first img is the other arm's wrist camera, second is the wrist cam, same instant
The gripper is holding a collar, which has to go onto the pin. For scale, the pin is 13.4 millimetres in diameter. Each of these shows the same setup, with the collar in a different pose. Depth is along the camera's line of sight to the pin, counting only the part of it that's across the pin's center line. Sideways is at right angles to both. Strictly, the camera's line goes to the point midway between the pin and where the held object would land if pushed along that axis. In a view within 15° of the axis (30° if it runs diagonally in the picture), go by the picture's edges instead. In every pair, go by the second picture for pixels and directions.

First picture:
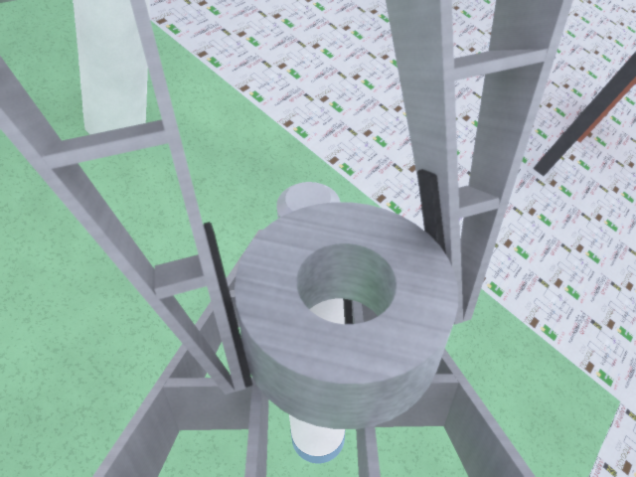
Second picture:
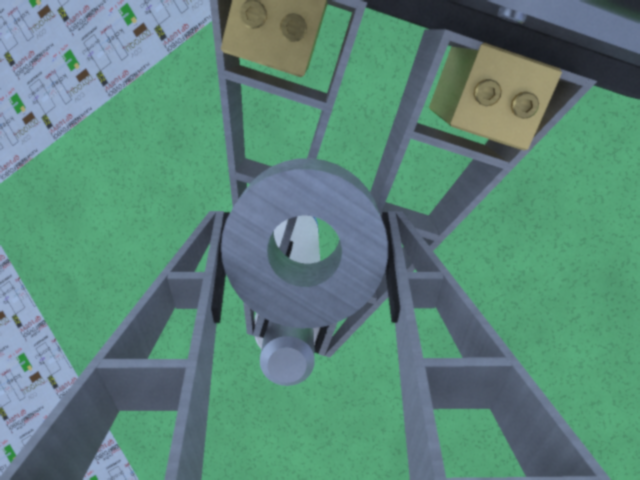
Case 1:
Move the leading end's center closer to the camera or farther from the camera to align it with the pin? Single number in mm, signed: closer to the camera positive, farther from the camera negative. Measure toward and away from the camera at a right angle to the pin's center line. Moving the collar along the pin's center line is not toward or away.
-34.0
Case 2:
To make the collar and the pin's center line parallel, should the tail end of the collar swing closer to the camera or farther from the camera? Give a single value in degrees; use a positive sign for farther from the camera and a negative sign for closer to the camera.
0
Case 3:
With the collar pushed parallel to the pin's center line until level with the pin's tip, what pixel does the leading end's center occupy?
(307, 229)

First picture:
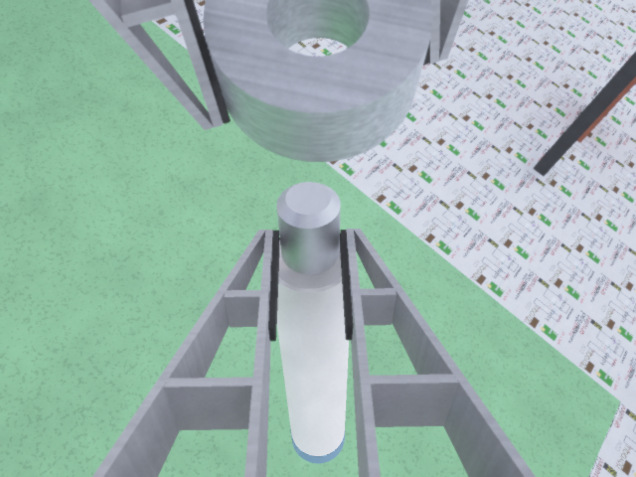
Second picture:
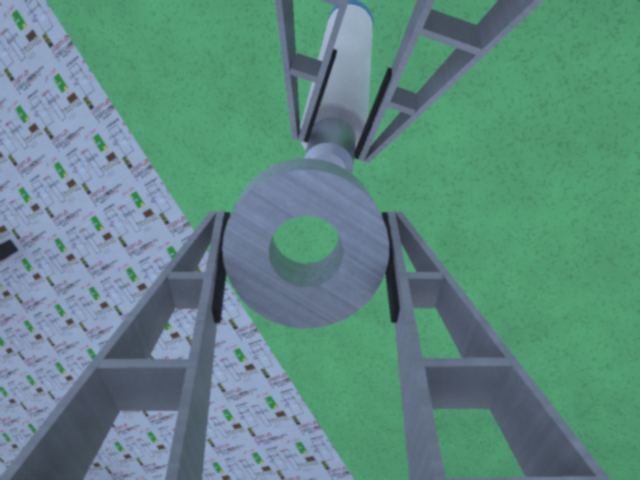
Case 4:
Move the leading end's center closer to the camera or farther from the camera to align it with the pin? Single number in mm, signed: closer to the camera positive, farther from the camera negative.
-0.6
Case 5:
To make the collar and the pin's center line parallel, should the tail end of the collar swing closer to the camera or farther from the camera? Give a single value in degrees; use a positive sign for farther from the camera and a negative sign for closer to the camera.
21
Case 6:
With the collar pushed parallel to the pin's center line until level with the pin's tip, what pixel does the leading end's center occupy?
(318, 165)

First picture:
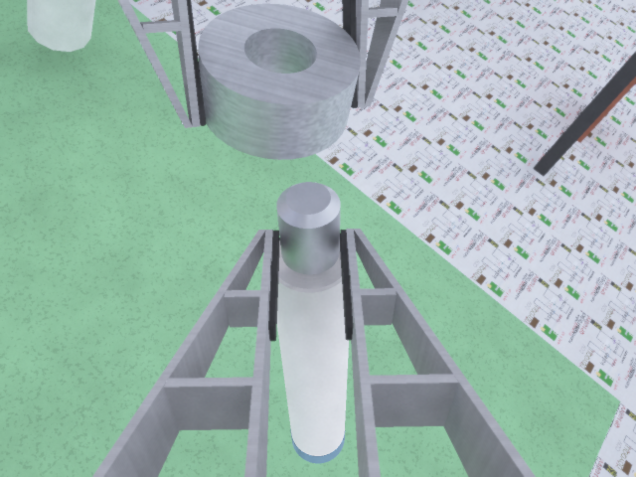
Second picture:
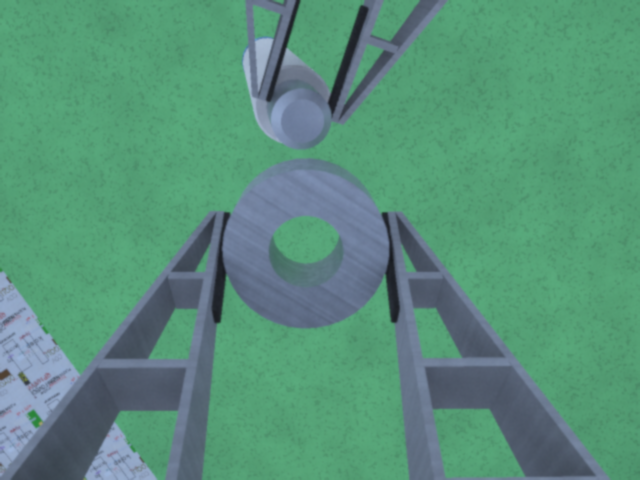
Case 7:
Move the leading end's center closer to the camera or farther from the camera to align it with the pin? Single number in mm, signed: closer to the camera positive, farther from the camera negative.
21.5
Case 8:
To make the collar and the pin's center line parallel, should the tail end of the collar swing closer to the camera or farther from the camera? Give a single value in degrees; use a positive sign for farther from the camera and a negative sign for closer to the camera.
8
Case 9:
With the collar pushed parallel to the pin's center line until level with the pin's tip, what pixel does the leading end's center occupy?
(302, 221)
